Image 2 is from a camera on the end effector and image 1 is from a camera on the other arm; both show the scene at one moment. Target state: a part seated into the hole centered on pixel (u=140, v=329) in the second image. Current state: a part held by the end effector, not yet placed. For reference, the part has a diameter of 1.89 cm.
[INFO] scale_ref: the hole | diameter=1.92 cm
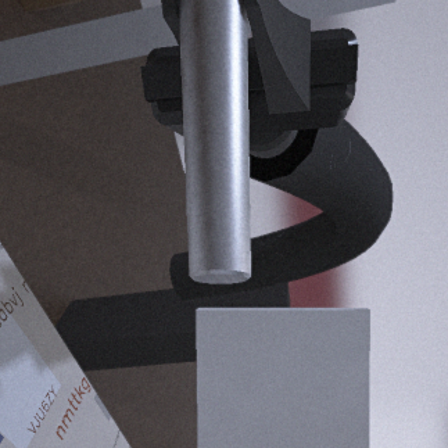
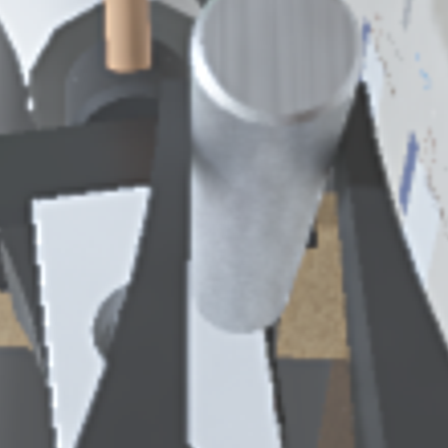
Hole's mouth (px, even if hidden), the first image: (284, 328)
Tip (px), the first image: (220, 279)
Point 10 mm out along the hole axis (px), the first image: (284, 297)
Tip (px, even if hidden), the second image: (240, 285)
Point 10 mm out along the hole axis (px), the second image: (138, 324)
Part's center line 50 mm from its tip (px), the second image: (253, 199)
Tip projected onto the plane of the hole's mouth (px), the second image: (236, 295)
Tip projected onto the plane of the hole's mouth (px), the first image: (220, 326)
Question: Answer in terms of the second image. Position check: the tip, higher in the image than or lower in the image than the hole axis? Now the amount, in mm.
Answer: Higher, 6.9 mm
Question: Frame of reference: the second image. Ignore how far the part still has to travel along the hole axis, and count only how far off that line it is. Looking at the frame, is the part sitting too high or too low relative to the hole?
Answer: Too high
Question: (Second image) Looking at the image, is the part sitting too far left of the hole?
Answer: No
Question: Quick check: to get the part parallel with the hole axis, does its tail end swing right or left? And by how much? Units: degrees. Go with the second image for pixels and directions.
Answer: Right, 0.5 deg
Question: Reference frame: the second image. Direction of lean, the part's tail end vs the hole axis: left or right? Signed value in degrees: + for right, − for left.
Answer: -0.5
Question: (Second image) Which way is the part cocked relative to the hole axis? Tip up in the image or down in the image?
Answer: Down
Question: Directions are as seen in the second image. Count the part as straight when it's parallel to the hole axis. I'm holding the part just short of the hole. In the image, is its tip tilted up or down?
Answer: Down
